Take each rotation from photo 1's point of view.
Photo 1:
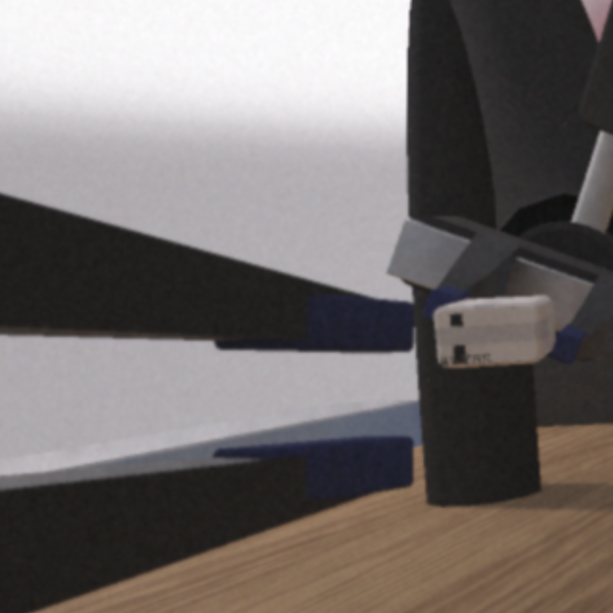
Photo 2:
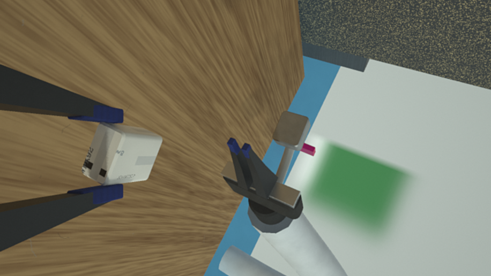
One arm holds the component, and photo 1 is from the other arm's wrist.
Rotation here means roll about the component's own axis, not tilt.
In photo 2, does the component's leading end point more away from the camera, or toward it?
Away

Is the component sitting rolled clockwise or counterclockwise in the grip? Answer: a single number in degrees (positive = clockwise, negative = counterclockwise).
-23

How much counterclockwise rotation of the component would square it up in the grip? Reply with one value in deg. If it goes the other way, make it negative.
-23
